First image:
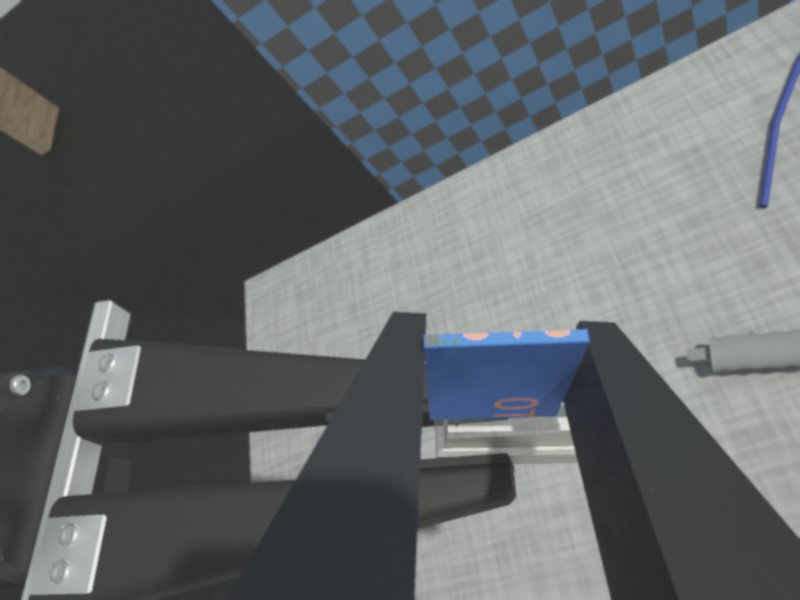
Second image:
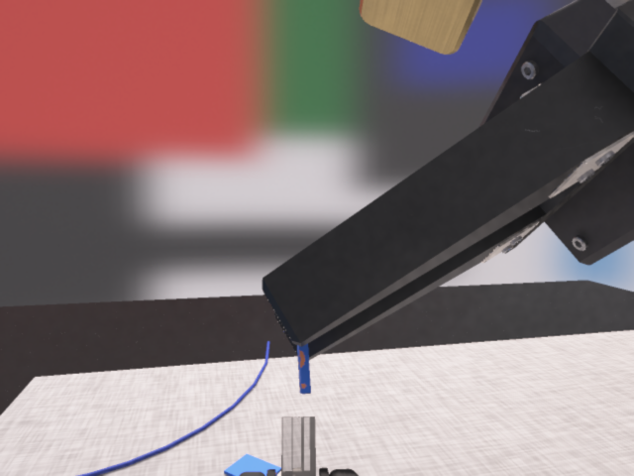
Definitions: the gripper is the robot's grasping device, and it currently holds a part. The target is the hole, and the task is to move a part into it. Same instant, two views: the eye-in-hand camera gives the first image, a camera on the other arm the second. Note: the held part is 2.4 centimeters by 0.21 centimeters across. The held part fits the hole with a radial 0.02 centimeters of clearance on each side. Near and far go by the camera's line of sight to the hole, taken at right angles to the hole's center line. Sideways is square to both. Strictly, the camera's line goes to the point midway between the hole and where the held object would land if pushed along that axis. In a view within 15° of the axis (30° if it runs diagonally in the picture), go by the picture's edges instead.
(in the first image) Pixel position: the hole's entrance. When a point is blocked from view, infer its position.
(520, 412)

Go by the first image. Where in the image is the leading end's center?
(492, 413)

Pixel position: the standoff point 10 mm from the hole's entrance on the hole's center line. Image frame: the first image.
(528, 396)

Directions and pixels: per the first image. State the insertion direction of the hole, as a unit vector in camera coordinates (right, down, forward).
[0.02, 0.46, 0.89]

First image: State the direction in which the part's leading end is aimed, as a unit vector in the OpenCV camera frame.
[0.07, 0.51, 0.86]

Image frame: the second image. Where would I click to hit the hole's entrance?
(297, 417)

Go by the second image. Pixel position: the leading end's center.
(304, 393)

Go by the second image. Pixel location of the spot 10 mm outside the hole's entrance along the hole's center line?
(297, 376)

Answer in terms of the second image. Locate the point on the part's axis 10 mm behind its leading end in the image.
(302, 352)

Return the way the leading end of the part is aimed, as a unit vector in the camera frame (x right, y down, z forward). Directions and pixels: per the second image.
[0.07, 0.95, -0.31]

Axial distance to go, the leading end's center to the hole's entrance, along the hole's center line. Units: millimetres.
5.4 mm

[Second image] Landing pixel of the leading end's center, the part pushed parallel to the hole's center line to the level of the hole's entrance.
(305, 416)

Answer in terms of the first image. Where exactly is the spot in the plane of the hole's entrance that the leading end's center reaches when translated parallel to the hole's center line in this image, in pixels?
(489, 421)

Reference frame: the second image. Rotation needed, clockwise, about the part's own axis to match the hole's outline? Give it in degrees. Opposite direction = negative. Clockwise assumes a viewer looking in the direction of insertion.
0

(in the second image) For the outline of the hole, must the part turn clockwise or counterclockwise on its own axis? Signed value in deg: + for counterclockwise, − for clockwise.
0

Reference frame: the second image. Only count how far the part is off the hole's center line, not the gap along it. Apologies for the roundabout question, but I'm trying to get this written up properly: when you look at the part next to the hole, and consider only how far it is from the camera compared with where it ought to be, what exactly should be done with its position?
Move it farther from the camera

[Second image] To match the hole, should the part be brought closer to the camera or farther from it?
Farther

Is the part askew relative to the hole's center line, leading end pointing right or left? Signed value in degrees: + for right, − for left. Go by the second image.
3

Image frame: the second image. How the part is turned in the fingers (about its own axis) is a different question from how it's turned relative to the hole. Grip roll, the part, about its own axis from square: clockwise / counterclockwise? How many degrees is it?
Counterclockwise, 4°

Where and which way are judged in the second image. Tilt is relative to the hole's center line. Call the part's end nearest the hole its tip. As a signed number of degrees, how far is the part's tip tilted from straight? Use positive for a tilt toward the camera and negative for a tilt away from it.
-3°

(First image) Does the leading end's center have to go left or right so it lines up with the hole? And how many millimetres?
Right, 4.7 mm

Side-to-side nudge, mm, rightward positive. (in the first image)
4.7 mm

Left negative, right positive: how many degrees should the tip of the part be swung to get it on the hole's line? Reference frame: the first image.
-4°
